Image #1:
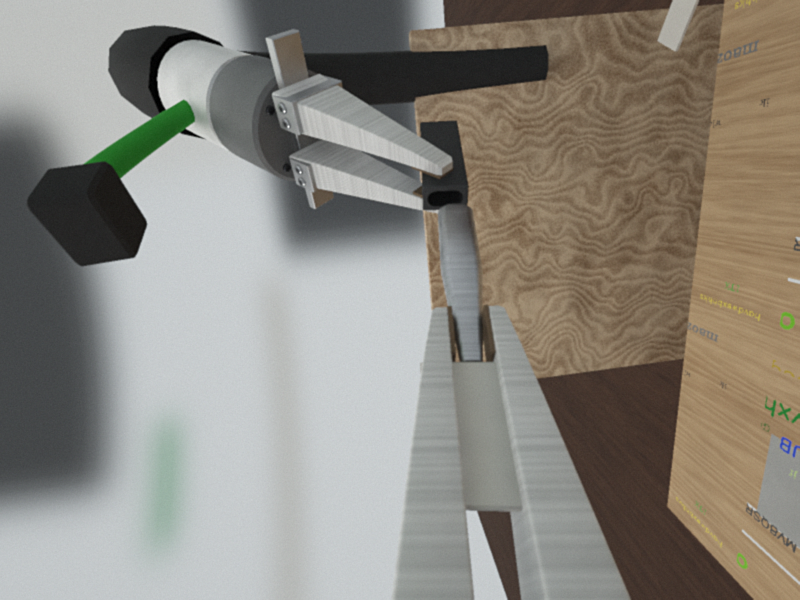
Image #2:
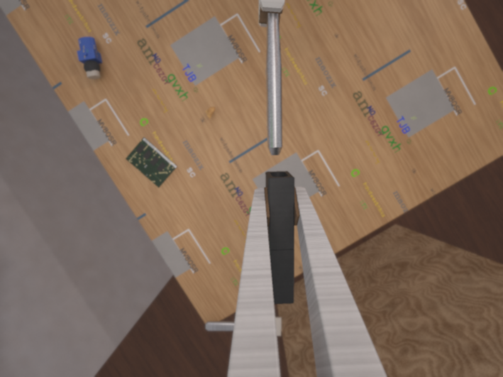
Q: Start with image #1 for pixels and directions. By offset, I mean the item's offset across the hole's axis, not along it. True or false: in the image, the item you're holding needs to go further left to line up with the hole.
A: True
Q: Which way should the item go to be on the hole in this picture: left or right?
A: left
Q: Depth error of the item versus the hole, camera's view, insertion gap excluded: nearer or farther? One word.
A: nearer
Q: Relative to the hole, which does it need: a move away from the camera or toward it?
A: away
